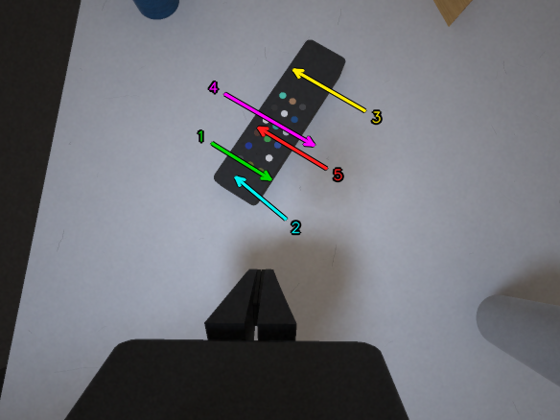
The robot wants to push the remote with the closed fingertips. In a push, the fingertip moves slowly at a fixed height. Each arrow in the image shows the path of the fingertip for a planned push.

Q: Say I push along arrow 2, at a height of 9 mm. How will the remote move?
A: It slides, and turns clockwise by about 20° (seen from above).
